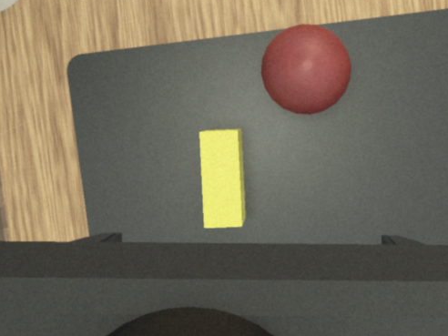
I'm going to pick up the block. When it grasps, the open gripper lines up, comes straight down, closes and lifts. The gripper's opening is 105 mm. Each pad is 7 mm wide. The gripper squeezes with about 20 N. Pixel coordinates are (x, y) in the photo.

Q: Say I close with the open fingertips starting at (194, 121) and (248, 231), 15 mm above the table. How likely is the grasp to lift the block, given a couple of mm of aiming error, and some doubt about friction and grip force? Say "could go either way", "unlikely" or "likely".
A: likely
